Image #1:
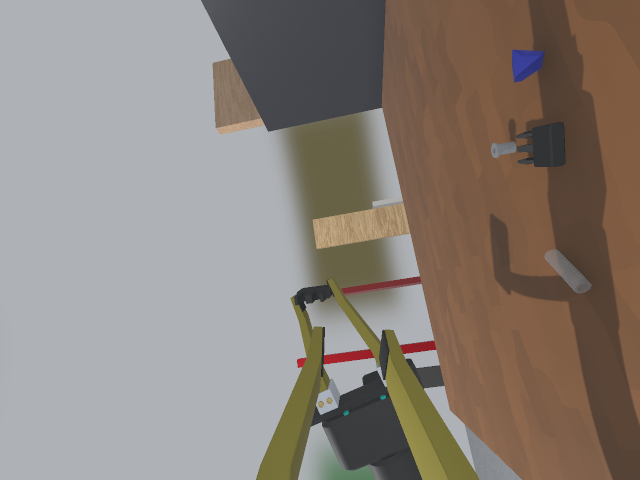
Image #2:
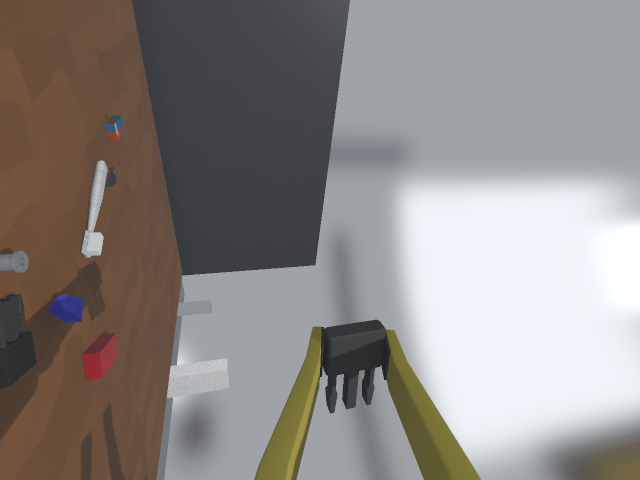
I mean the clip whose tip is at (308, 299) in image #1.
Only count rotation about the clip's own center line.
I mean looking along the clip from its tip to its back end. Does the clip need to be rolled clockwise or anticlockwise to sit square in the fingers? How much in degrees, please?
18° anticlockwise

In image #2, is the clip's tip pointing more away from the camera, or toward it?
Away
